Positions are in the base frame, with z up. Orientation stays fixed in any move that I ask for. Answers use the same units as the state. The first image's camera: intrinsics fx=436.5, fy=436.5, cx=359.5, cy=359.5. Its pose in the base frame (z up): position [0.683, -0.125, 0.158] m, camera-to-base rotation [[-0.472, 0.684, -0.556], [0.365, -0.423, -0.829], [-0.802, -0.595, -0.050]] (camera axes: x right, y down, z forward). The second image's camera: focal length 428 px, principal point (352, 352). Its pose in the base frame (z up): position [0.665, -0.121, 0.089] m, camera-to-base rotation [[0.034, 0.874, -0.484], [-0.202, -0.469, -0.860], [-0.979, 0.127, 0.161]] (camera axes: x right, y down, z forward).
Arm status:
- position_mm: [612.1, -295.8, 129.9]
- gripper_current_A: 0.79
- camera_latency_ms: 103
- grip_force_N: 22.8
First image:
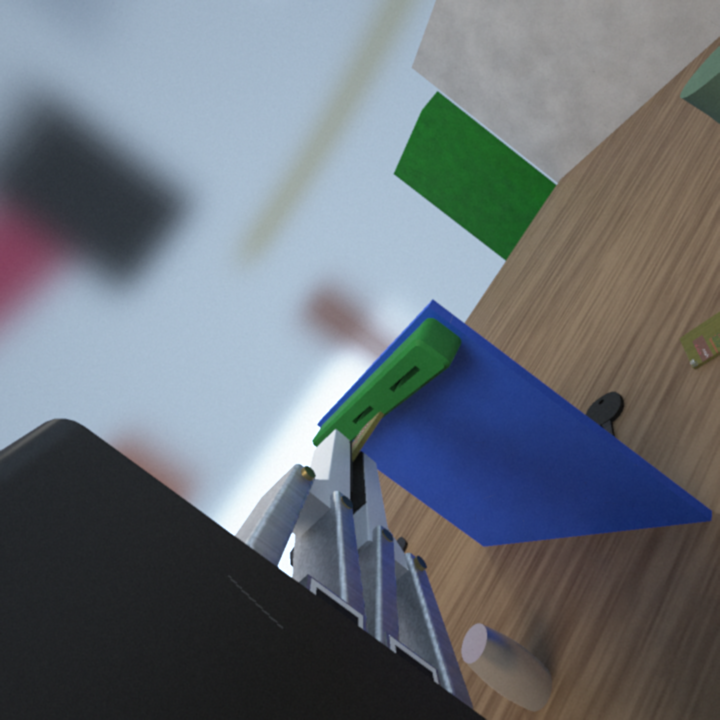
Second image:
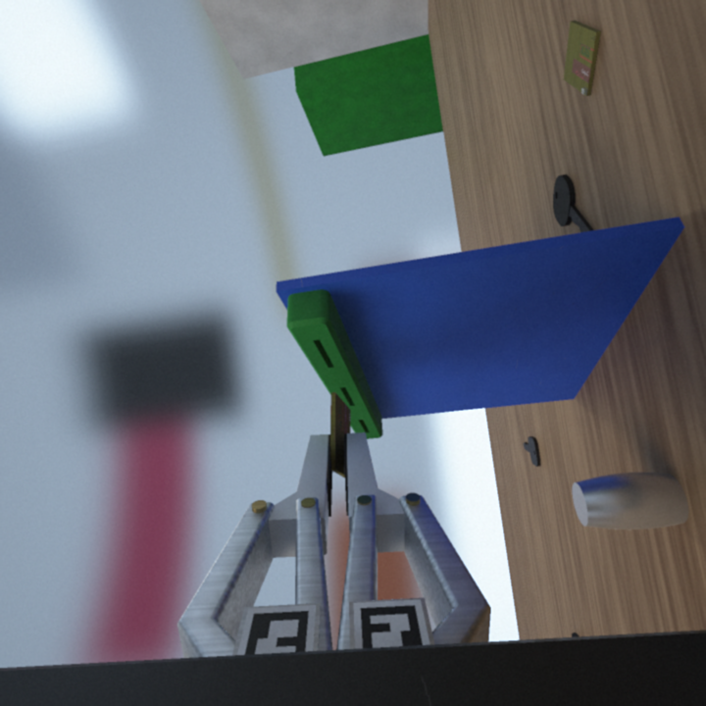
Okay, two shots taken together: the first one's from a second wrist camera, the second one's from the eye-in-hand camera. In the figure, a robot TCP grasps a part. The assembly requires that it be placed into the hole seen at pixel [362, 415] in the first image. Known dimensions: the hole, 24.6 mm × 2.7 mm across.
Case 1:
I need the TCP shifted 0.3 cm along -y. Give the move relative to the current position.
[0.0, -3.0, 0.0]
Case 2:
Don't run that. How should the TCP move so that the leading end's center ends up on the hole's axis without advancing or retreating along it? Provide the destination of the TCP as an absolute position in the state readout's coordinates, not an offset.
[612.1, -320.2, 131.7]
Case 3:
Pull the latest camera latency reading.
103 ms
